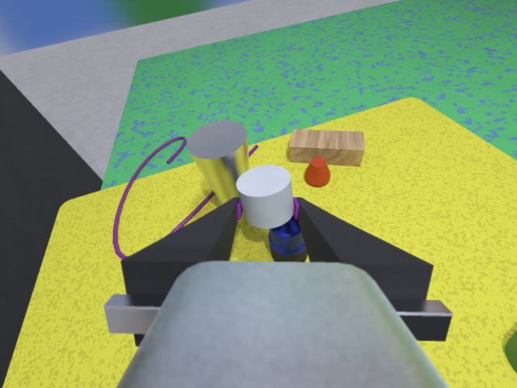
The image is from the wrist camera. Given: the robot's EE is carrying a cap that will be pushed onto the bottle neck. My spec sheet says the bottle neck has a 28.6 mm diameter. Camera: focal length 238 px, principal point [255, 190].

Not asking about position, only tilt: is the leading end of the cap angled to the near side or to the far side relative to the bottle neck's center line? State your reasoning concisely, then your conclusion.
If it were straight, the cap would be seen about 35° from end-on
It's seen about 49° from end-on
Its upper end leans 49 - 35 = 14° to the far side, so its leading end points to the near side
=> near side
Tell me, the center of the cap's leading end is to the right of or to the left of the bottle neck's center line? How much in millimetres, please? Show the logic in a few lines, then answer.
Leading end at [269, 210], bottle neck at [287, 219]
Gap along the axis ≈ 13.6 mm
Pushed straight on, it lands at [270, 221]
Its miss has a component of 16.9 px left
Scale that way ≈ 1.36 px/mm
Offset = 16.9 / 1.36 = 12.4 mm
=> left, 12.4 mm
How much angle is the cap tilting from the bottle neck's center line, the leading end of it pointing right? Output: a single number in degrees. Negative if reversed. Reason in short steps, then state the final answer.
Leading end at [269, 210]
20 mm back along its center line: [264, 187]
If it were straight, that would be at [266, 192]
The difference has a component of 1.3 px left
At about 1.56 px/mm, that's 1.3 / 1.56 = 0.8 mm
Its upper end leans asin(0.8 / 20) = 2° that way, so its leading end points right
=> 2
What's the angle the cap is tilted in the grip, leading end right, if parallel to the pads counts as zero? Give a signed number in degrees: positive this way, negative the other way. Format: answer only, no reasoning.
9
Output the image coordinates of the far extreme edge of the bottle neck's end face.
[285, 204]
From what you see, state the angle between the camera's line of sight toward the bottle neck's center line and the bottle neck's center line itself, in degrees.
33°
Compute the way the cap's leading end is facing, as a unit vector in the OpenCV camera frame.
[0.18, 0.79, 0.58]
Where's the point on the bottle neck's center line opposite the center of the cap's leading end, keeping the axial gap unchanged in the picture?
[286, 208]
